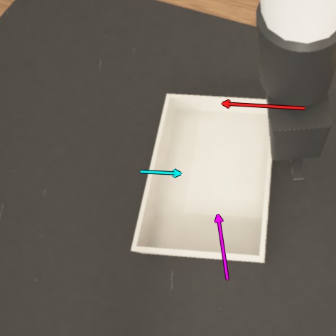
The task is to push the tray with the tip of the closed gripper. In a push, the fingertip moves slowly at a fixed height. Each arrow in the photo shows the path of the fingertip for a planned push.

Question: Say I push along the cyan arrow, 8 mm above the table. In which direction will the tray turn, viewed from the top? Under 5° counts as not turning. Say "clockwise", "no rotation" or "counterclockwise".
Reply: no rotation
